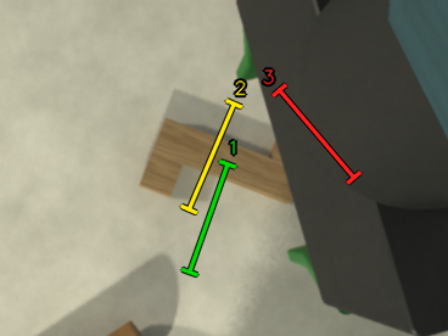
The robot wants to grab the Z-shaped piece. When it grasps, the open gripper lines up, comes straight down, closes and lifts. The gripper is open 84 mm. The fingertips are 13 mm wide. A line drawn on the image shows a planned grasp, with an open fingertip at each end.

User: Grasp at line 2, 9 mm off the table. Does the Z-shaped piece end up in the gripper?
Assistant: Yes
